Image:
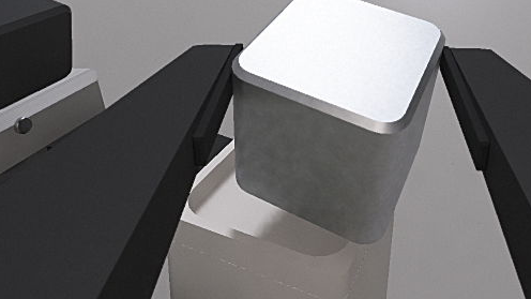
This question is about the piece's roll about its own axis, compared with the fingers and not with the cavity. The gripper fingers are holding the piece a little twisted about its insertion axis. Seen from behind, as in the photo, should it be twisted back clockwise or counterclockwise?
Counterclockwise
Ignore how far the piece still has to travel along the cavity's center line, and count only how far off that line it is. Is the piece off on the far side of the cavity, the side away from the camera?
No
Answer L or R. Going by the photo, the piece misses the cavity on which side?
R
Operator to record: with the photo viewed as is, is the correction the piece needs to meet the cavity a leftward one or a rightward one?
Leftward
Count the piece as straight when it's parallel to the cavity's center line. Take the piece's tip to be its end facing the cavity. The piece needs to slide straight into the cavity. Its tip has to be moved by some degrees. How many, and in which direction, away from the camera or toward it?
15 degrees, toward the camera.
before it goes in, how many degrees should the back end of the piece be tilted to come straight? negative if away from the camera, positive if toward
-15°
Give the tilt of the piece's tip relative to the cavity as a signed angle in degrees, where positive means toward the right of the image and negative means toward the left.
-2°
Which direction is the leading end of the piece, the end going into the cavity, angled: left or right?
left
